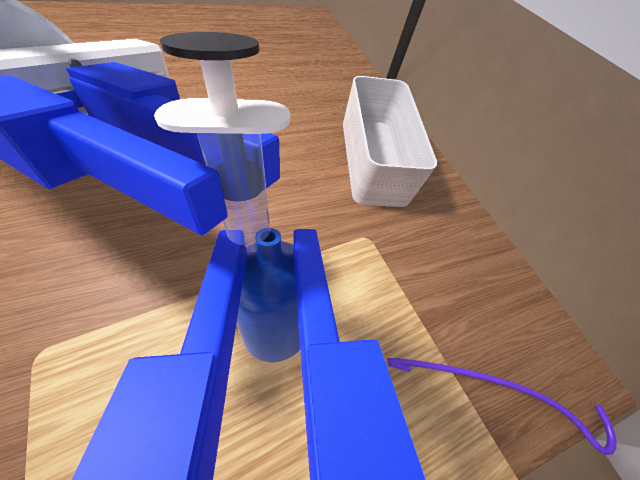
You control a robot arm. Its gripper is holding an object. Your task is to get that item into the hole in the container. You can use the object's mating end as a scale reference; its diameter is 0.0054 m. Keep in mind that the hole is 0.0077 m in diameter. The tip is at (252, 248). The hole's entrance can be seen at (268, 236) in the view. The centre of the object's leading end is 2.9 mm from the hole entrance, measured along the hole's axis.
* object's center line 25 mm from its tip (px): (243, 204)
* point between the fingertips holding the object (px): (244, 182)
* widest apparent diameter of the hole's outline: 16 px
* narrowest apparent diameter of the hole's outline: 11 px
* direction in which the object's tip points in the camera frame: [-0.06, 0.66, 0.75]
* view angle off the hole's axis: 45 deg
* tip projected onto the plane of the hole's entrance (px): (253, 252)
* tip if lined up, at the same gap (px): (267, 232)

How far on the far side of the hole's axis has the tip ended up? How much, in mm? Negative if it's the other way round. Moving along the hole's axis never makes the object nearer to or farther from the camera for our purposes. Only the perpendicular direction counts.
-9

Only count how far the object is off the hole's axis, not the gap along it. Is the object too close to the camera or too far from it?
Too close

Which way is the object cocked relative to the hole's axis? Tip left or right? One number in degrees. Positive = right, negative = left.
1

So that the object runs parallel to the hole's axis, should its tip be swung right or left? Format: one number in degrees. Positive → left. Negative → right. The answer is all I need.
1

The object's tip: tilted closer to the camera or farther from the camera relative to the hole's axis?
farther
